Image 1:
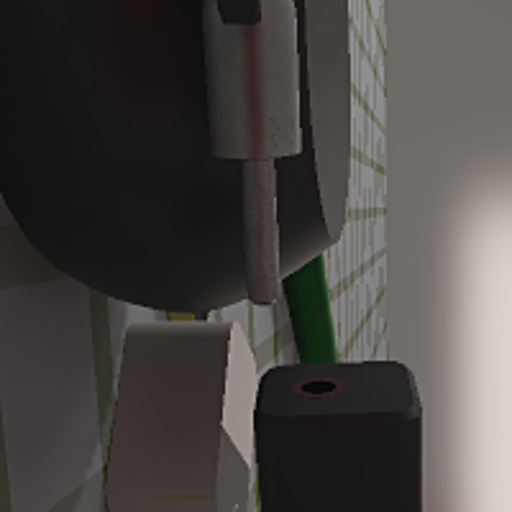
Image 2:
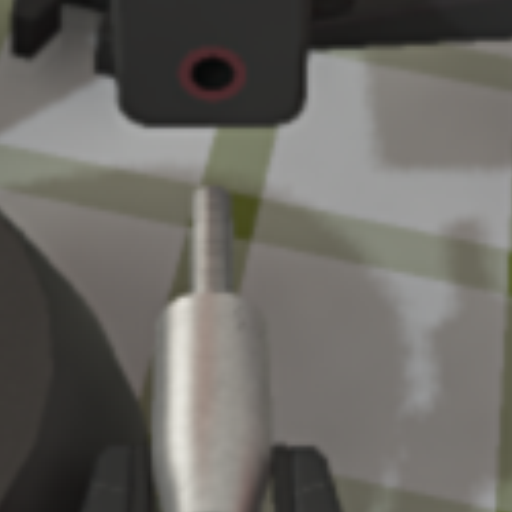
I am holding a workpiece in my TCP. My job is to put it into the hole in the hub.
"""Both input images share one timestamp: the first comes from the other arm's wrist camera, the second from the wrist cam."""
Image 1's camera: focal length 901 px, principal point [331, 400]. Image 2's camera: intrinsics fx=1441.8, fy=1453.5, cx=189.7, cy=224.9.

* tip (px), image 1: [264, 302]
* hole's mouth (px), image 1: [318, 387]
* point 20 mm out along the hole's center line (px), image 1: [311, 232]
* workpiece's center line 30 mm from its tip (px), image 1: [250, 40]
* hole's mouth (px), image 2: [212, 73]
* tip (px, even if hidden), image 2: [212, 196]
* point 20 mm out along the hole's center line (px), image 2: [211, 211]
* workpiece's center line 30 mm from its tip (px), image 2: [211, 437]
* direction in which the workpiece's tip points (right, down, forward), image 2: [0.01, -0.69, 0.72]
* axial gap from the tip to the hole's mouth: 11.5 mm
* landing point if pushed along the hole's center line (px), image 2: [212, 120]
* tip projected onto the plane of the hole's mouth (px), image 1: [270, 389]
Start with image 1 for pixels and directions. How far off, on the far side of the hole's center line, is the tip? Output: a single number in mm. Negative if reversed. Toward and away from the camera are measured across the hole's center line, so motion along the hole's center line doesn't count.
0.4
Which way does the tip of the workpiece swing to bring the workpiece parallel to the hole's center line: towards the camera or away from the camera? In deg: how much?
0°
